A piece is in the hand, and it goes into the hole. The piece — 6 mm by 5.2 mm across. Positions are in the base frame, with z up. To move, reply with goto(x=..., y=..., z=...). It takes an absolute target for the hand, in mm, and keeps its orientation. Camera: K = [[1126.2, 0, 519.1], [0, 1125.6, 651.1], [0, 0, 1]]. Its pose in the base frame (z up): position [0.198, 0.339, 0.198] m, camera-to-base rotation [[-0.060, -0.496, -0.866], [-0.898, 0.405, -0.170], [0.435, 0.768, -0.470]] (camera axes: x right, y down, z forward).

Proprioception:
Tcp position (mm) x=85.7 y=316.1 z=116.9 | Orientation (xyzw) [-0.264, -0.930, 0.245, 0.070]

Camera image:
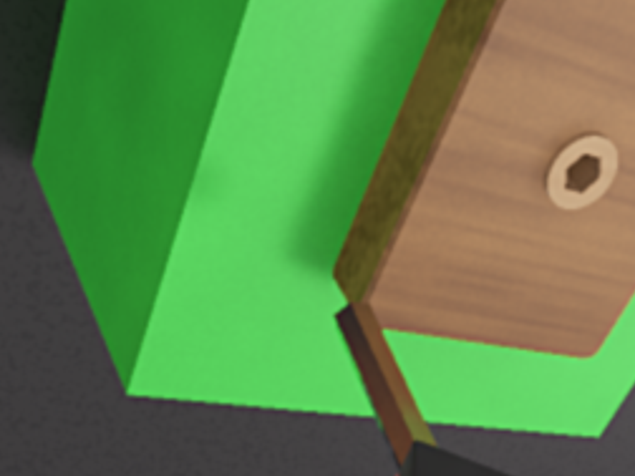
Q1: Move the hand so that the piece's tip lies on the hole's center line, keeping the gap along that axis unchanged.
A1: goto(x=87.6, y=276.8, z=116.9)
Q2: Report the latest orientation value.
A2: [-0.264, -0.930, 0.245, 0.070]
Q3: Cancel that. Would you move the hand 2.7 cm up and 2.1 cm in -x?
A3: goto(x=64.7, y=316.1, z=143.9)
